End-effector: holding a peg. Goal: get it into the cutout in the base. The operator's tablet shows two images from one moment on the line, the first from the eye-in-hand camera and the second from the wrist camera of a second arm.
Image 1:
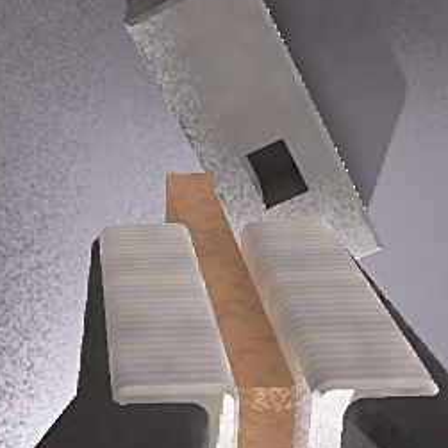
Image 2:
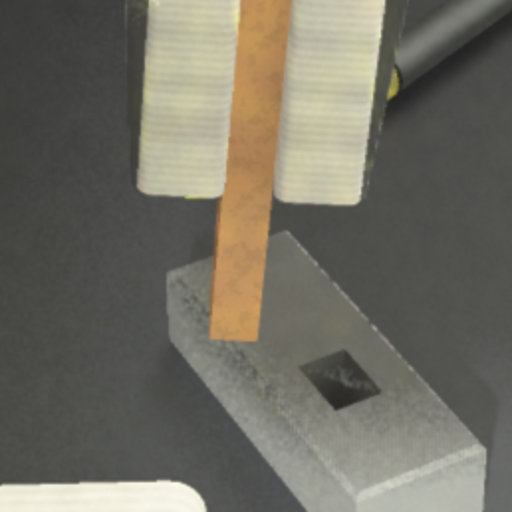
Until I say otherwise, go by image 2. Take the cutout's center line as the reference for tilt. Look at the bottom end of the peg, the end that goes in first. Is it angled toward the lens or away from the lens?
toward
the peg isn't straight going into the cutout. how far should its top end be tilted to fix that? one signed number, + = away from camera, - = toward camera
-4°
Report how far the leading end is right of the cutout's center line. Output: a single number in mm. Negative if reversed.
-13.0
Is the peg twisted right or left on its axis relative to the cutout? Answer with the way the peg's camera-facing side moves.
left
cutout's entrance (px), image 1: [274, 174]
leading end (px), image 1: [186, 201]
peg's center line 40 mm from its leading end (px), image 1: [242, 374]
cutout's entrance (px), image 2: [340, 379]
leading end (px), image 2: [233, 319]
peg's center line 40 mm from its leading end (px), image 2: [259, 32]
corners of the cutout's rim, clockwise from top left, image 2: [297, 366], [344, 348], [383, 392], [335, 411]
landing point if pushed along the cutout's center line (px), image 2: [234, 379]
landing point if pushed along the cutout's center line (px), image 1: [184, 171]
